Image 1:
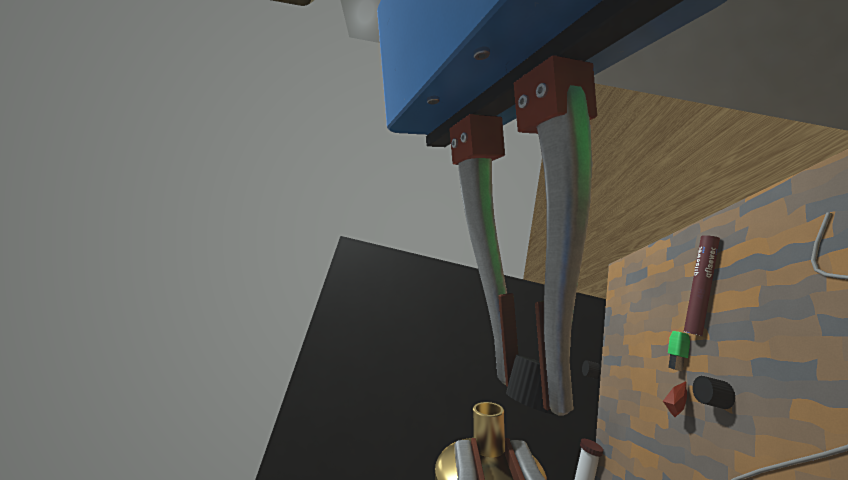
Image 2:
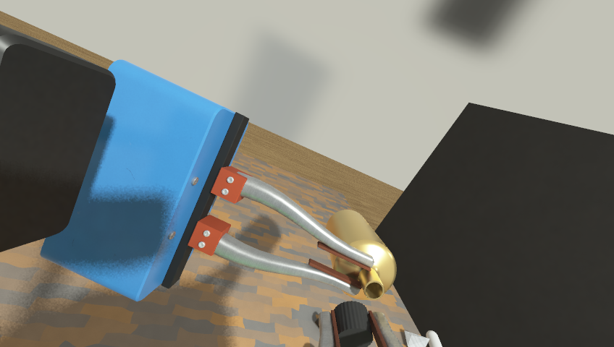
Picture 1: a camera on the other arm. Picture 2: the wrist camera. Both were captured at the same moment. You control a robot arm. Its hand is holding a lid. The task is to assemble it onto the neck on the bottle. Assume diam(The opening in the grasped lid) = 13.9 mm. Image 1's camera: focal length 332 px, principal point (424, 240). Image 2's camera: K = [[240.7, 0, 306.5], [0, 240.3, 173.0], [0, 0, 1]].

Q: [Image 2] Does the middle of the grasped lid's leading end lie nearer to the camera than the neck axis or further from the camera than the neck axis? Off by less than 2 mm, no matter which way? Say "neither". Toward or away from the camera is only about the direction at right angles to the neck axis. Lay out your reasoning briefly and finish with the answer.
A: Image 2: leading end at (350, 312), neck at (374, 290)
Image 1: leading end at (531, 402), neck at (488, 408)
Let g be the gap along the axis, d the offset away from image 2's camera, and s the offset to the right in image 2
s ≈ -17.3 mm
In image 2 it looks 5.3 mm out along the axis: 0.56 g + 0.83 d + 0.08 s = 5.3
In image 1 it looks 3.2 mm out along the axis: 0.91 g + 0.34 d + 0.25 s = 3.2
Solving: g = 7.0 mm, d = 3.3 mm
So: further

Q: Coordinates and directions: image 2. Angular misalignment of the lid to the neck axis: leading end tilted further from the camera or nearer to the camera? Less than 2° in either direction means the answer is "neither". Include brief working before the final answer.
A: Leading end at (350, 312)
10 mm back along its center line: (353, 329)
If it were straight, that would be at (353, 324)
The difference has a component of 5.8 px further from the camera
At about 1.76 px/mm, that's 5.8 / 1.76 = 3.3 mm
Its tail end leans asin(3.3 / 10) = 19° that way, so its leading end points nearer to the camera
So: nearer

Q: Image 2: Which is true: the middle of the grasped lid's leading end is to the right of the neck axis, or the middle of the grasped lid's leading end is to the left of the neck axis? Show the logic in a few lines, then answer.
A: Leading end at (350, 312), neck at (374, 290)
Gap along the axis ≈ 7.0 mm
Pushed straight on, it lands at (348, 304)
Its miss has a component of 29.0 px to the left
Scale that way ≈ 1.68 px/mm
Offset = 29.0 / 1.68 = 17.3 mm
So: left

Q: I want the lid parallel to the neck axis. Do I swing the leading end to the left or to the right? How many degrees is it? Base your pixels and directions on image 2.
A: left, 6°
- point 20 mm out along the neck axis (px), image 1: (487, 359)
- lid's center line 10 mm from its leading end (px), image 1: (537, 376)
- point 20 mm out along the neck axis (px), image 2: (384, 313)
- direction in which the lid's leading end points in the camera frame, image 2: [0.01, -0.44, 0.90]
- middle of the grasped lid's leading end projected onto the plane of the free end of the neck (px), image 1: (531, 421)

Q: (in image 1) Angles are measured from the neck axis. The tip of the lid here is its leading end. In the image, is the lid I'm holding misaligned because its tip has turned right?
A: No

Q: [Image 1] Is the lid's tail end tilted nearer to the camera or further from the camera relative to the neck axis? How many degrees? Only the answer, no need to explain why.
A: further, 13°

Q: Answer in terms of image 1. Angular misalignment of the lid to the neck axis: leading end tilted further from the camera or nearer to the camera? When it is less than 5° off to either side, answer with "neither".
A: nearer
